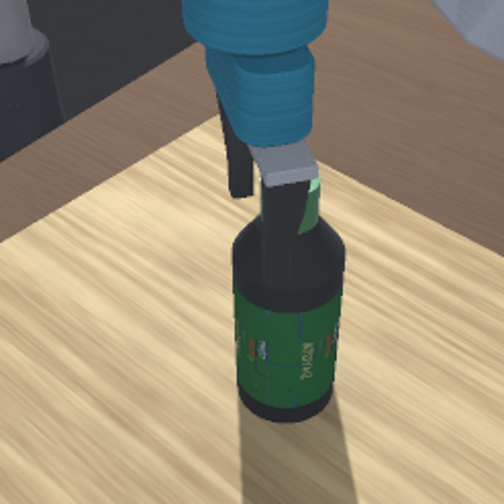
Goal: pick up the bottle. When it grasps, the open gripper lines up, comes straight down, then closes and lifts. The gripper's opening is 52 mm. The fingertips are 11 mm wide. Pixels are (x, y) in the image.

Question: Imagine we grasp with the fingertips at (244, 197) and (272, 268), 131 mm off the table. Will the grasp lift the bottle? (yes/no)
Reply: no
